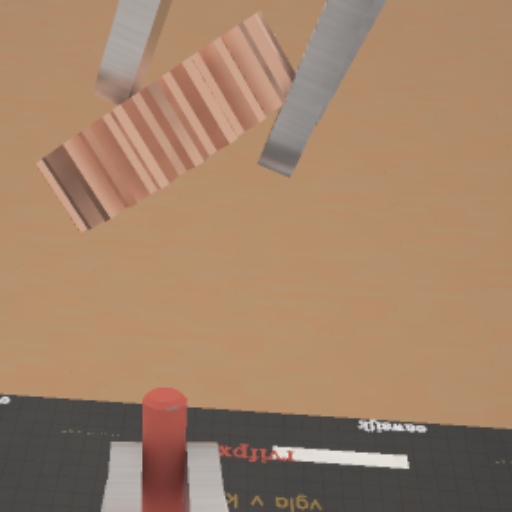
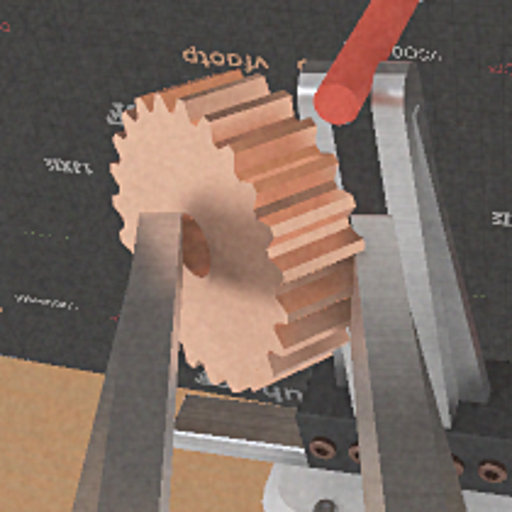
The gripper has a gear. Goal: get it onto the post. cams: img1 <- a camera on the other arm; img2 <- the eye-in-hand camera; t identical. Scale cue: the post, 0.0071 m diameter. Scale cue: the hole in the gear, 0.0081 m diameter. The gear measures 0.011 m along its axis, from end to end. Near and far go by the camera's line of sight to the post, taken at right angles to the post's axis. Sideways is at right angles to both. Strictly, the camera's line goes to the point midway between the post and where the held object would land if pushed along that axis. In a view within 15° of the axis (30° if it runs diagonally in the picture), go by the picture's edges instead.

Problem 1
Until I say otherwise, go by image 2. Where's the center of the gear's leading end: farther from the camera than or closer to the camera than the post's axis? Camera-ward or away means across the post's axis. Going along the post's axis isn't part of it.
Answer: closer

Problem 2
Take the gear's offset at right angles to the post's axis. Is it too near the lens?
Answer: Yes

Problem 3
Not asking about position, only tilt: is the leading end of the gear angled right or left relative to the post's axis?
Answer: right

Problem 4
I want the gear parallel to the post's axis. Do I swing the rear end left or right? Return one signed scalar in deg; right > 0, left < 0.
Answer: +33
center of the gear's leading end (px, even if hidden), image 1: (187, 159)
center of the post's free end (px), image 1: (164, 394)
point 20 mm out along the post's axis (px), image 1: (167, 273)
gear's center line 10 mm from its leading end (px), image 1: (149, 98)
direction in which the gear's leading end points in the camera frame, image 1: [0.54, 0.80, 0.27]
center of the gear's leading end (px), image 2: (267, 216)
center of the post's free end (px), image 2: (333, 107)
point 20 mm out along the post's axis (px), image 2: (292, 179)
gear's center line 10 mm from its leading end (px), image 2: (200, 241)
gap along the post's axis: 36 mm
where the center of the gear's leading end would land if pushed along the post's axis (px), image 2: (346, 80)
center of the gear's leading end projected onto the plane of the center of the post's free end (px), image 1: (180, 381)

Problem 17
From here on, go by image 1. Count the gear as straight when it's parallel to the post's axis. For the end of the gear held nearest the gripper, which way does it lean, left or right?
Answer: left

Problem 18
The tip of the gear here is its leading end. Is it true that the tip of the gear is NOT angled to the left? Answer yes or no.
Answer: yes

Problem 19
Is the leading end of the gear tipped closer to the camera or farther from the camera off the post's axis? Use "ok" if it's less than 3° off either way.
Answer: closer
